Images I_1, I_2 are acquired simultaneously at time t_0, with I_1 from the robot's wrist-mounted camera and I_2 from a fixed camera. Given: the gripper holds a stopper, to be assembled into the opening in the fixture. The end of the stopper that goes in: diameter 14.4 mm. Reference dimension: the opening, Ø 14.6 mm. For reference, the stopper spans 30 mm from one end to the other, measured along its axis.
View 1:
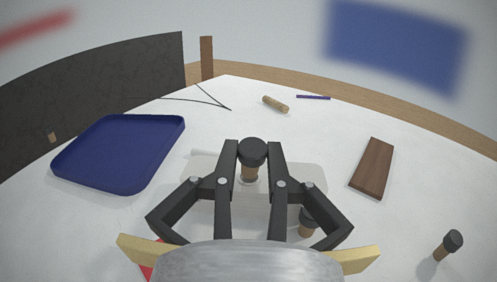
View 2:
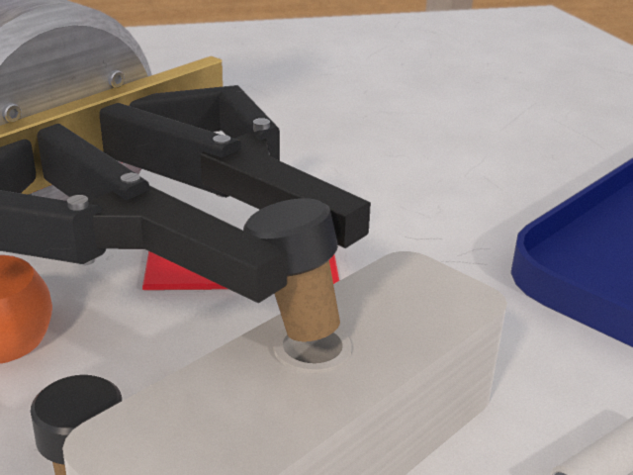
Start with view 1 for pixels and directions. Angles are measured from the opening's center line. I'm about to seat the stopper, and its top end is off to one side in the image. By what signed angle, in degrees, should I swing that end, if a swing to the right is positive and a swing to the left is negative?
-4.2°
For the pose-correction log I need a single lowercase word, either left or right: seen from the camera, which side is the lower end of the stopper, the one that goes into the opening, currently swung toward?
left
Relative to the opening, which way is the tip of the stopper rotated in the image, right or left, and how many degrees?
Left, 4.2 degrees
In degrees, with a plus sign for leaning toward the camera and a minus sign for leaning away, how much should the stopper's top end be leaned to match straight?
-15.3°
